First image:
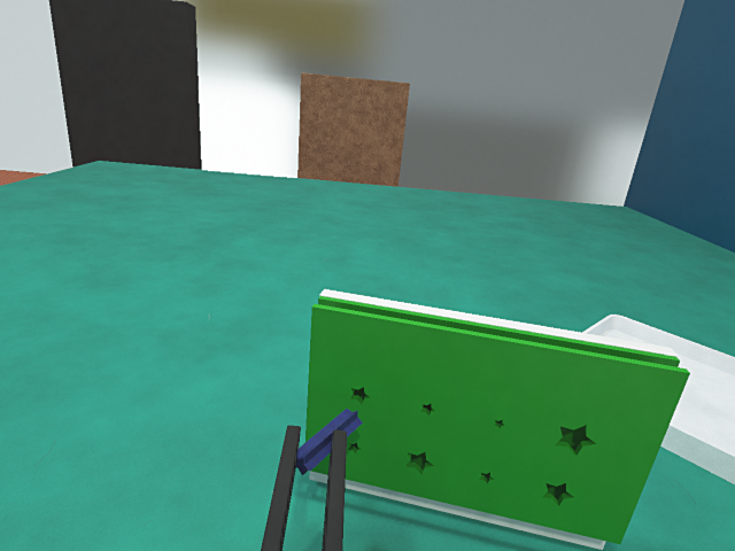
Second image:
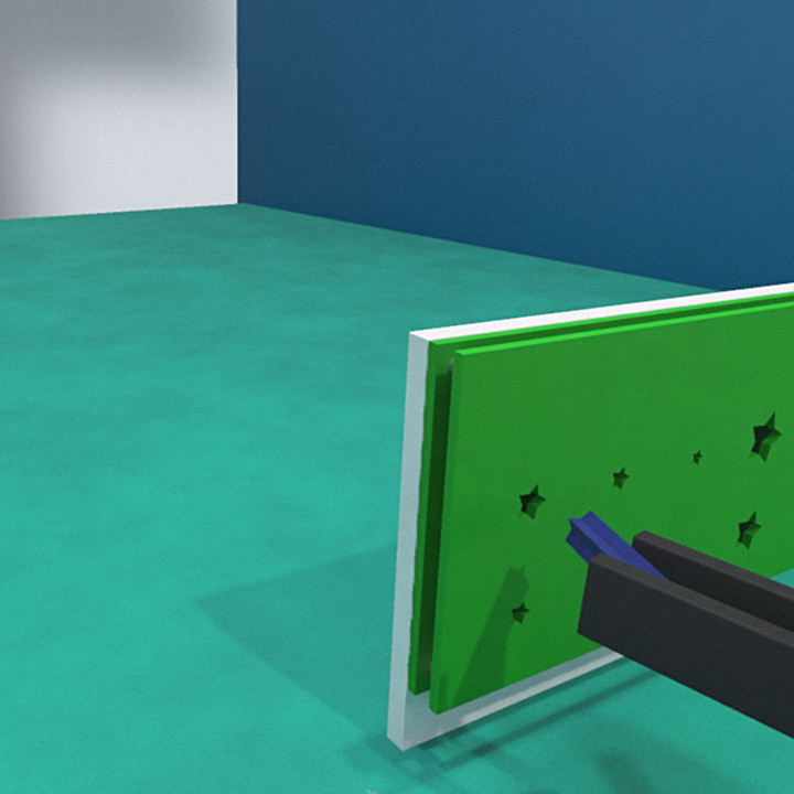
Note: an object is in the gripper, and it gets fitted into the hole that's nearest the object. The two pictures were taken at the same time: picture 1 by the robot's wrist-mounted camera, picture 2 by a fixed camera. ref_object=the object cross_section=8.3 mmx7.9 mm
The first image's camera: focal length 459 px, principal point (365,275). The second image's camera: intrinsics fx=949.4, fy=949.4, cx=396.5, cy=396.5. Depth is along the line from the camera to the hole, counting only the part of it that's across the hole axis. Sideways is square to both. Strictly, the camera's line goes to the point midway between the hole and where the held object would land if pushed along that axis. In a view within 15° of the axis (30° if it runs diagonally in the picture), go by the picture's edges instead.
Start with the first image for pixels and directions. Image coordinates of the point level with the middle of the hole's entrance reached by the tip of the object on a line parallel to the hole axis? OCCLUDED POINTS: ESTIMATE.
(361,395)
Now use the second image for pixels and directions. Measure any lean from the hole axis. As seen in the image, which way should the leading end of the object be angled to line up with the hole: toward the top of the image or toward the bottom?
bottom
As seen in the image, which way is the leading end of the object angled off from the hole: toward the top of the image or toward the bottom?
top
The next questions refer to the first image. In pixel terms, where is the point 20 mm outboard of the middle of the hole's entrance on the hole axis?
(347,426)
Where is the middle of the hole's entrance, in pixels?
(359,395)
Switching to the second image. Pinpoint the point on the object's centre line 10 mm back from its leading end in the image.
(602,548)
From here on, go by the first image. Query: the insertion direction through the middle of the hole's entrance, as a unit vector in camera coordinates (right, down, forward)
[0.21, -0.34, 0.92]
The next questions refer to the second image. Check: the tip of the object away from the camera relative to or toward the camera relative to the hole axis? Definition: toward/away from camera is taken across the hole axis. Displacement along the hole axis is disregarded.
Away
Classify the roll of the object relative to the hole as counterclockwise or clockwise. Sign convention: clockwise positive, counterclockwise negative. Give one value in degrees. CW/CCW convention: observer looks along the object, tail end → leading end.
+3
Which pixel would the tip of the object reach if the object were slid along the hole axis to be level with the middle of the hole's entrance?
(534,502)
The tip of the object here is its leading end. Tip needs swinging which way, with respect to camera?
Toward the camera.
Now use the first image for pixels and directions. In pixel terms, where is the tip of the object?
(353,417)
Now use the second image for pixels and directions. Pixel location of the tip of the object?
(581,527)
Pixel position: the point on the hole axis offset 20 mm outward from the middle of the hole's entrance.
(597,539)
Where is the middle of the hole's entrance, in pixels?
(531,503)
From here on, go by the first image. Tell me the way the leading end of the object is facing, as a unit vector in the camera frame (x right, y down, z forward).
[0.53, -0.24, 0.81]
